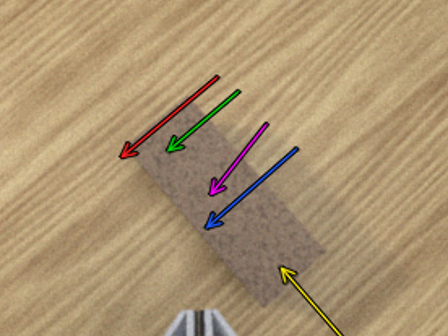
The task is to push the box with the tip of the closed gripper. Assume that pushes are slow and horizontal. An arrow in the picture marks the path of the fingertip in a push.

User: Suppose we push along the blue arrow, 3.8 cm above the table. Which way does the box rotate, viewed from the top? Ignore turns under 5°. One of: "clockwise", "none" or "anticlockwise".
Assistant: clockwise
